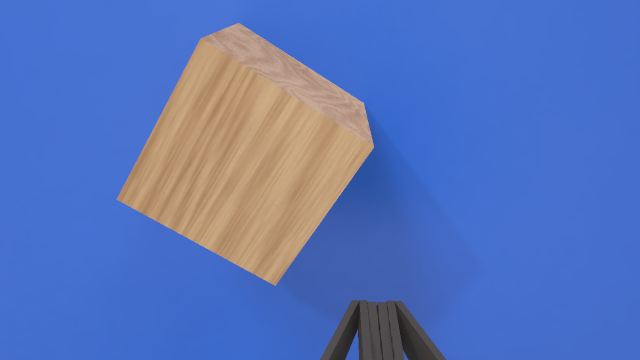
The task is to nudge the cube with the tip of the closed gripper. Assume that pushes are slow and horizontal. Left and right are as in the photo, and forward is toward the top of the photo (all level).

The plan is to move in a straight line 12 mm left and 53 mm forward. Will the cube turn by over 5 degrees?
Yes.
